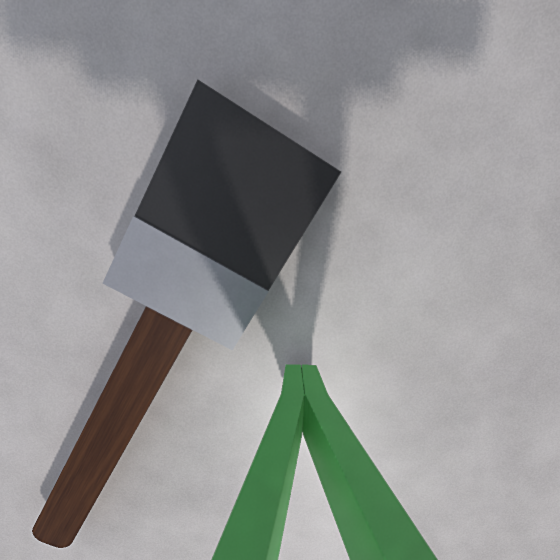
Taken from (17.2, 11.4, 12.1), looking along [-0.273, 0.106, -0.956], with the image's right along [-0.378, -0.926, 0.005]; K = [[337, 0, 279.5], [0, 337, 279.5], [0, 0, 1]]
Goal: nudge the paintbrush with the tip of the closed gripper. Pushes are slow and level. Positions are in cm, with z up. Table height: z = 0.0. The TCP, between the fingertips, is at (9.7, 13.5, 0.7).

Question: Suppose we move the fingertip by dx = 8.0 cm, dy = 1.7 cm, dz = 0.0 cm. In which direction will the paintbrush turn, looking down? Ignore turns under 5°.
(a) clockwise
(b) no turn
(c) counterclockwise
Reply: c

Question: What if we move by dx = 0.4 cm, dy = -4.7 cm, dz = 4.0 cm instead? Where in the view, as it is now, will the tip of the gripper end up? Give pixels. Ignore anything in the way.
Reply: (474, 401)

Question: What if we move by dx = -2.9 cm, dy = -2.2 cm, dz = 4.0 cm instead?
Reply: (413, 518)

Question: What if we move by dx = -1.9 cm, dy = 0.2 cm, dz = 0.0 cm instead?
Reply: (312, 422)
